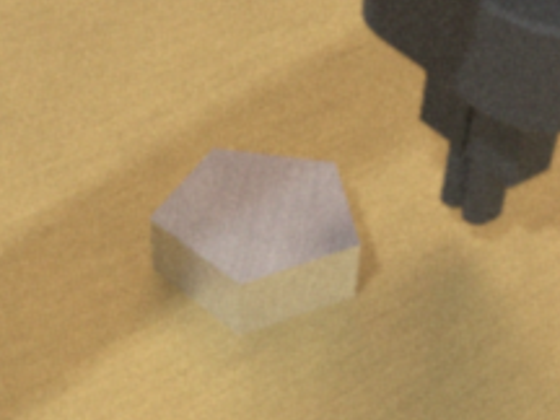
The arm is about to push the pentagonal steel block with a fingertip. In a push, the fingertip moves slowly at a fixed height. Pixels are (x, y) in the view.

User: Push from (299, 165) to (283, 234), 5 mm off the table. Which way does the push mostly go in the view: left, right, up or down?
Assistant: down

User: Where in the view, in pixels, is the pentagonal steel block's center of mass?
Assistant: (258, 235)

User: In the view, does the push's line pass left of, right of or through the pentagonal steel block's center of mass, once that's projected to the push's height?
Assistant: Right of it

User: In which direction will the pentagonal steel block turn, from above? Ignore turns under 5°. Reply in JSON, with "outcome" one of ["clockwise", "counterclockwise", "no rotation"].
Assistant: {"outcome": "clockwise"}
